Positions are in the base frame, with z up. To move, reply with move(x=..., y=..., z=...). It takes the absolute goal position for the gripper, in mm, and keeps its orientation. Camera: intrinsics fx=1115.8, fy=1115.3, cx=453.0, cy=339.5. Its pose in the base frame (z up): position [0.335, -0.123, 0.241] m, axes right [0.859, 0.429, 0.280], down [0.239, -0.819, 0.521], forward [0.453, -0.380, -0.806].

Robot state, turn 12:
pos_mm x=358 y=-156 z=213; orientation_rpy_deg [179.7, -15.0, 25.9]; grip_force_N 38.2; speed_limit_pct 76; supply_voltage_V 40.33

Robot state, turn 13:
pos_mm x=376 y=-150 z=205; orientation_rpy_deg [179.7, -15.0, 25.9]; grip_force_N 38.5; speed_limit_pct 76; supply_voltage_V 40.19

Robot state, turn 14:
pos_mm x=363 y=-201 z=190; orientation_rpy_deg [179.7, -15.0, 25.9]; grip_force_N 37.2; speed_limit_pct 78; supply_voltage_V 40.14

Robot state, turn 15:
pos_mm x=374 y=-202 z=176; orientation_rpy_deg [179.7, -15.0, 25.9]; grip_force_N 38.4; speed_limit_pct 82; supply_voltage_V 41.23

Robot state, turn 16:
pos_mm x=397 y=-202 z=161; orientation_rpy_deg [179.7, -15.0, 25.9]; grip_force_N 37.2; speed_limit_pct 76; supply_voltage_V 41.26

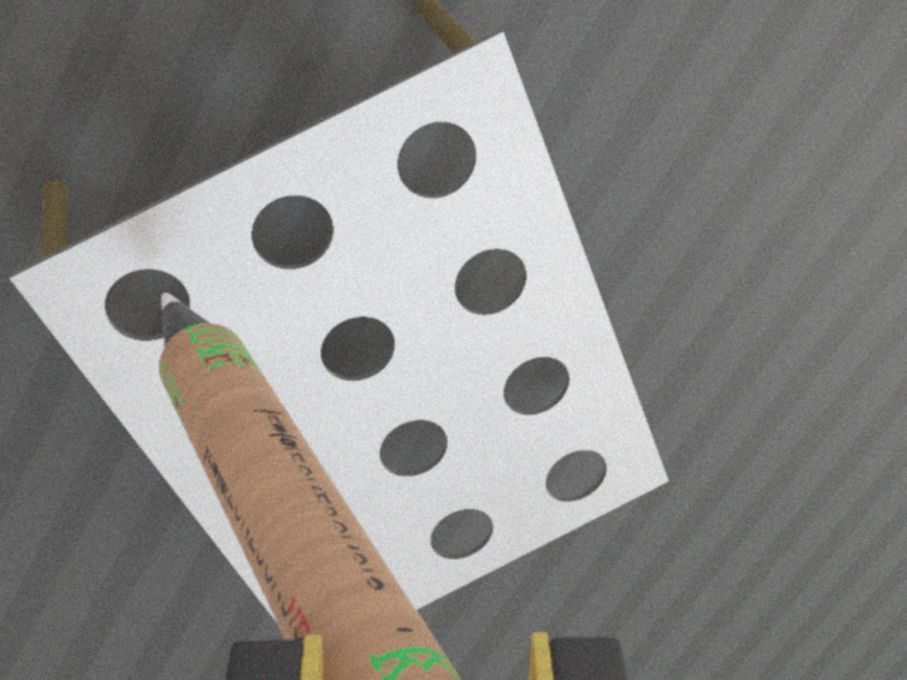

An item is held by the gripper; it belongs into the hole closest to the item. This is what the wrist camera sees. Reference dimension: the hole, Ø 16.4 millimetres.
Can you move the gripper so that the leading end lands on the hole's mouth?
move(x=396, y=-209, z=153)

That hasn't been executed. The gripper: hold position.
move(x=397, y=-202, z=161)

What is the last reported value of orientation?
[179.7, -15.0, 25.9]

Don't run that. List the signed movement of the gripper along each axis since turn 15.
x=23 y=0 z=-15

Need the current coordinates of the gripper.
x=397 y=-202 z=161
